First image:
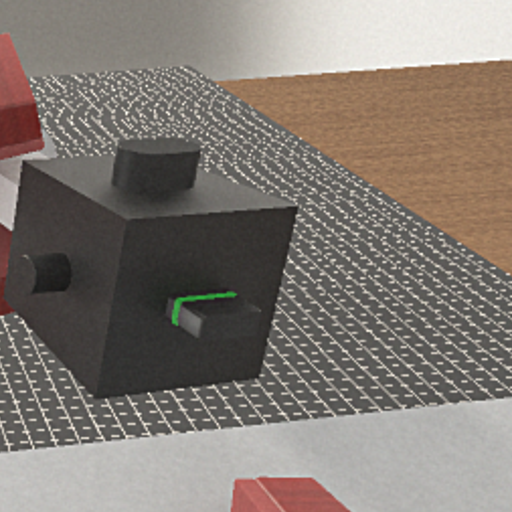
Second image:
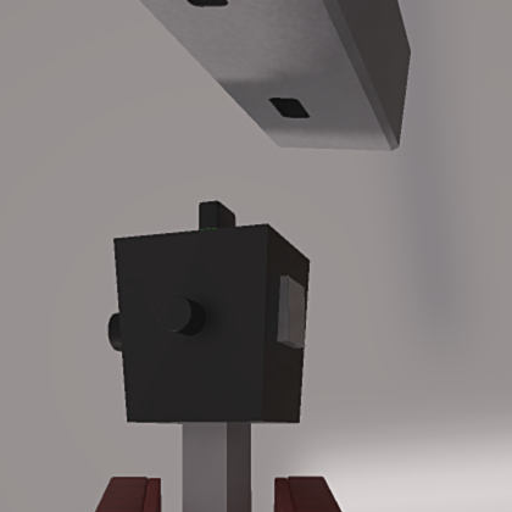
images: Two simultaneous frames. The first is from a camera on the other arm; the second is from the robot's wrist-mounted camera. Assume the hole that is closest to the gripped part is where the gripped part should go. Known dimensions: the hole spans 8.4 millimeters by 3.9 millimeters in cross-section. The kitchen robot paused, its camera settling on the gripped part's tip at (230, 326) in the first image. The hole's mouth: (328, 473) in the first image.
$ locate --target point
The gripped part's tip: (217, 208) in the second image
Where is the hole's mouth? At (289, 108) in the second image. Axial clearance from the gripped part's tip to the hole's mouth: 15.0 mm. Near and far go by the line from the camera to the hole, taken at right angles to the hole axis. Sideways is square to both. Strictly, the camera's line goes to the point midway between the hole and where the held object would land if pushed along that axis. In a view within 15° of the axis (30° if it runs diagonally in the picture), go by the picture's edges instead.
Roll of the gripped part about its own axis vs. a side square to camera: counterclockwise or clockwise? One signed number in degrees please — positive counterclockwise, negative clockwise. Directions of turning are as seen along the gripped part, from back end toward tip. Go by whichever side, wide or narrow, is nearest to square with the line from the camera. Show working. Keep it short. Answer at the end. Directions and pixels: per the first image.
Across its tip, its midline runs from (228, 338) to (233, 313)
Square to the camera, that would run from (222, 337) to (239, 314)
So it's rolled about 32° clockwise
=> -32
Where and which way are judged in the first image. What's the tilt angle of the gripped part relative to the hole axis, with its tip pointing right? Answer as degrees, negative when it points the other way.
+9
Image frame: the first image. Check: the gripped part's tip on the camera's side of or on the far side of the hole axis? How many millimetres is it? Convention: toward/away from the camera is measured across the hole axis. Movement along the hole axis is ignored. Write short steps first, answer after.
The first image: tip at (230, 326), hole at (328, 473)
The second image: tip at (217, 208), hole at (289, 108)
Let g be the gap along the axis, d the offset away from the first image's camera, and s the offset to the right in the first image
s ≈ 2.8 mm
In the first image it looks 16.7 mm out along the axis: 0.82 g - 0.57 d + 0.01 s = 16.7
In the second image it looks -8.1 mm across the axis (right is positive): 0.85 d - 0.52 s = -8.1
Solving: g = 14.9 mm, d = -7.8 mm
=> Camera's side, 7.8 mm
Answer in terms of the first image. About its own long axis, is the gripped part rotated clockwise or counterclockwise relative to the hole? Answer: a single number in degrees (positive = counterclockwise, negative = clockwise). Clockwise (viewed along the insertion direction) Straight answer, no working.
+1
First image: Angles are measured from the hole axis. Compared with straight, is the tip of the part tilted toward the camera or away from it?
The tip is tilted 3° toward the camera.
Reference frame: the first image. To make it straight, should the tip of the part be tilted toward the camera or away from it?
The tip should be tilted 3° away from the camera.
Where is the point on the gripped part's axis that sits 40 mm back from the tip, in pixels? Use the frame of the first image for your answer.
(32, 194)
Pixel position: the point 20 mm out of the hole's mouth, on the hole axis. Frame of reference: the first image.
(218, 353)
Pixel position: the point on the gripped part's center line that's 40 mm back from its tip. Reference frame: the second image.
(218, 508)
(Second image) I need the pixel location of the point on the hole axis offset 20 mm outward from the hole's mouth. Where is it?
(272, 253)
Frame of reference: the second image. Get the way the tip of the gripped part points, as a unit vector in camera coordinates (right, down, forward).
[0.00, -0.99, 0.11]
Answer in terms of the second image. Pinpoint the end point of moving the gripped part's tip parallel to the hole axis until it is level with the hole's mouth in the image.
(231, 98)
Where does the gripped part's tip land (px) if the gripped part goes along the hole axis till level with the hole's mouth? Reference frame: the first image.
(318, 417)
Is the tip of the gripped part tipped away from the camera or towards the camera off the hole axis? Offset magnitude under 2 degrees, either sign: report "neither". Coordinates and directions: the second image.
Away
